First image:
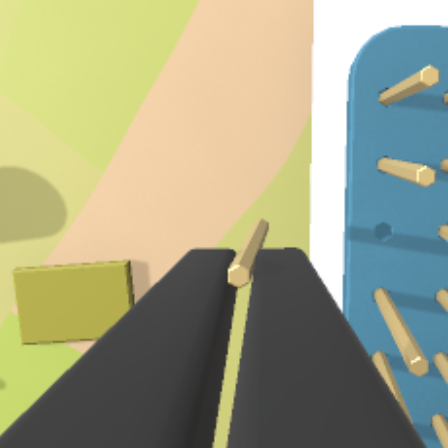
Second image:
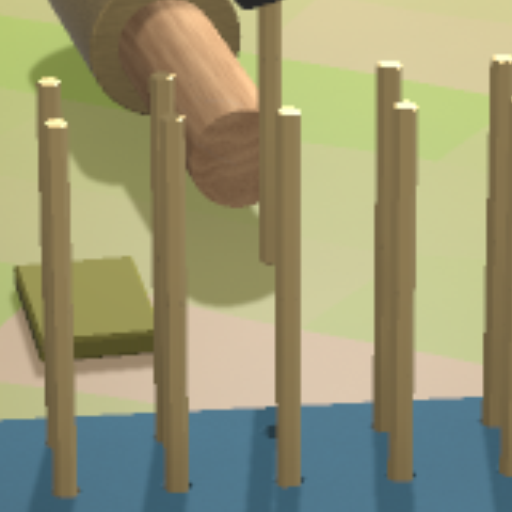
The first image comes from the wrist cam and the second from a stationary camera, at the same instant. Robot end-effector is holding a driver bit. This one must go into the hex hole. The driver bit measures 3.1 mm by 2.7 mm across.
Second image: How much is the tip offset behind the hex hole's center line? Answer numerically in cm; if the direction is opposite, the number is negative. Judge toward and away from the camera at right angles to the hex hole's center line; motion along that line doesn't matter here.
2.53
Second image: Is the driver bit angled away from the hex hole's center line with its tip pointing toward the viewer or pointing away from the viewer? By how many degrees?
0°
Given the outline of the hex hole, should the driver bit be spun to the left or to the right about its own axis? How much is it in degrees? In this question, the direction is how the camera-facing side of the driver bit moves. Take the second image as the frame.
Unclear from this view: somewhere between 29° left and 3° right. I'd look again from closer, or from another side.
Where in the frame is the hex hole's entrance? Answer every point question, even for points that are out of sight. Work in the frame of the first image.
[383, 231]
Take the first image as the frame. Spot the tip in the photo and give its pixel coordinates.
[261, 226]
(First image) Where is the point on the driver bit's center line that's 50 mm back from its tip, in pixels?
[241, 271]
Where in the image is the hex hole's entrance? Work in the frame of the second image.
[275, 431]
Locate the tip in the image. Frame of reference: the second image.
[270, 261]
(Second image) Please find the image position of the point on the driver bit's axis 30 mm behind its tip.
[269, 51]
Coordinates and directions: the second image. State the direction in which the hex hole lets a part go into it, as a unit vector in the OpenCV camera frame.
[0.05, 0.91, 0.42]
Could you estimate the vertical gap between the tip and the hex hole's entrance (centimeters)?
1.23 cm
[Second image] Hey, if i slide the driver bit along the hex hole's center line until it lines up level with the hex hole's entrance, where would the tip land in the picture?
[270, 344]
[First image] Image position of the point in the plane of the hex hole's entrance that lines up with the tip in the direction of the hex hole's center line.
[264, 219]
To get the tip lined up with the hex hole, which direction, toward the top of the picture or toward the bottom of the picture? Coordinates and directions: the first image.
down
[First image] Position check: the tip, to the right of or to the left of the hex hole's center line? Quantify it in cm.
left, 2.51 cm
